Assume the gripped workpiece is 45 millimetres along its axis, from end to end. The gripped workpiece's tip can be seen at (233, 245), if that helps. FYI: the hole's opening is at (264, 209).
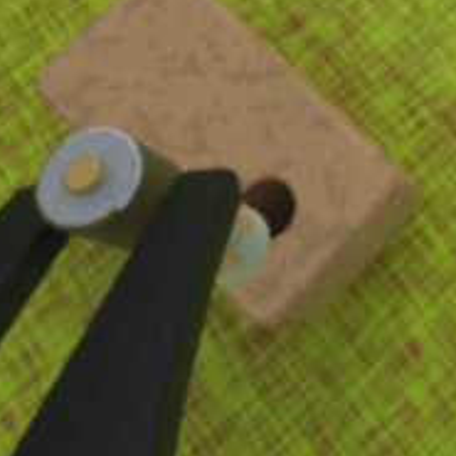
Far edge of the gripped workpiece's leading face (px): (200, 240)
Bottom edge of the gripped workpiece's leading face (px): (222, 282)
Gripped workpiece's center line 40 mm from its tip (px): (104, 185)
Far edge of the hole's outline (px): (234, 205)
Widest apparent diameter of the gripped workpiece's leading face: 79 px
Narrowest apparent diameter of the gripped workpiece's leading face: 64 px
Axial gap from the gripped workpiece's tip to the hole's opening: 30.0 mm
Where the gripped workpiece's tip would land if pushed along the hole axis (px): (293, 250)
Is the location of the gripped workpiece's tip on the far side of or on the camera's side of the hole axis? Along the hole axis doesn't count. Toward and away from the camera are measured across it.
Camera's side
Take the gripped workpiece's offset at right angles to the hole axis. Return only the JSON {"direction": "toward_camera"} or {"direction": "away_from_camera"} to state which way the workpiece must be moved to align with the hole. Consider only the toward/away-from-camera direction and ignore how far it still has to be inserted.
{"direction": "away_from_camera"}
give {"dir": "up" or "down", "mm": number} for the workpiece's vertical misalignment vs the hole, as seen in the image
{"dir": "down", "mm": 6.0}
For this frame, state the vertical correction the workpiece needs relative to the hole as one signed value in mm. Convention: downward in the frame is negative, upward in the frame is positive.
+6.0 mm
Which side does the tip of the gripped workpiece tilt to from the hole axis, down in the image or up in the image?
Down
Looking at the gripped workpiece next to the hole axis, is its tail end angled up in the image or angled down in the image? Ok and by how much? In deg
Up, 6.9°
